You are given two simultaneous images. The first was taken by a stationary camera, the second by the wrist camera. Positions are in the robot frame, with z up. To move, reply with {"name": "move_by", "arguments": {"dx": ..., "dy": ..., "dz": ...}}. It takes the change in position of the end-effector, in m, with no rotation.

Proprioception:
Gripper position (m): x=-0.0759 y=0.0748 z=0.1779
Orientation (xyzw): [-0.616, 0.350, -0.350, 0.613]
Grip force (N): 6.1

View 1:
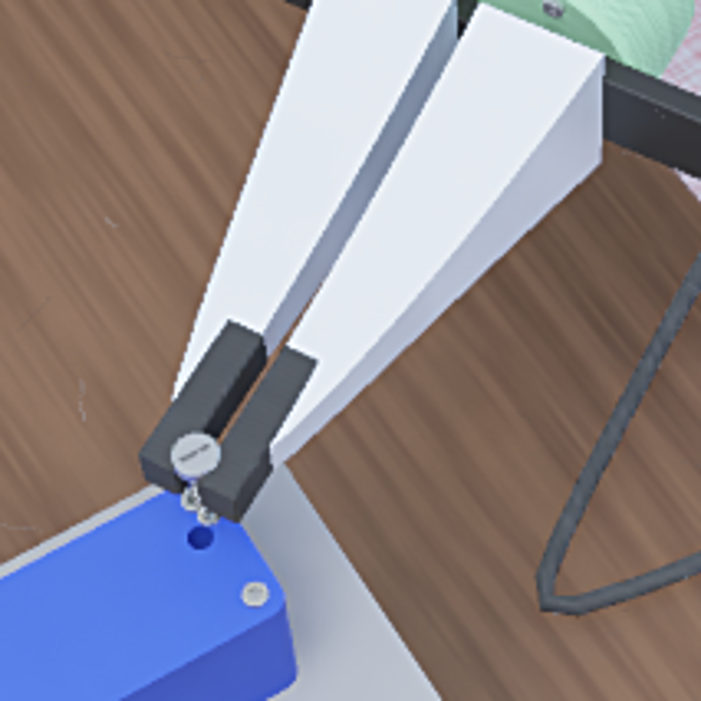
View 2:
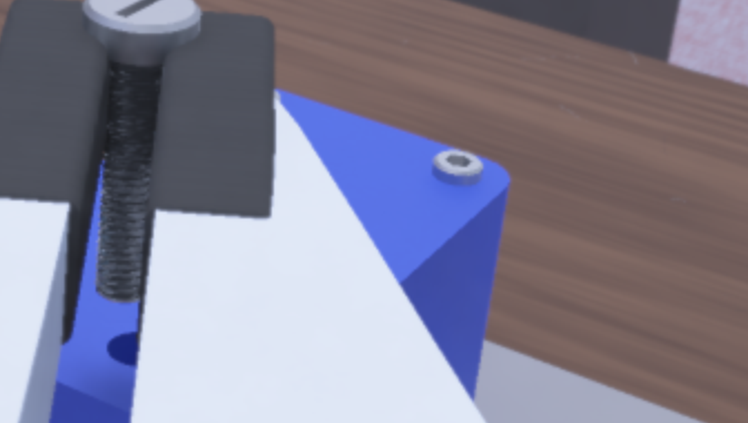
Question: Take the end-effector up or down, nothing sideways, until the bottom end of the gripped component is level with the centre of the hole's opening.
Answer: {"name": "move_by", "arguments": {"dx": 0.0000, "dy": 0.0000, "dz": -0.0073}}
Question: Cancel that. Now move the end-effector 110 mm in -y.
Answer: {"name": "move_by", "arguments": {"dx": 0.0000, "dy": -0.1100, "dz": 0.0000}}
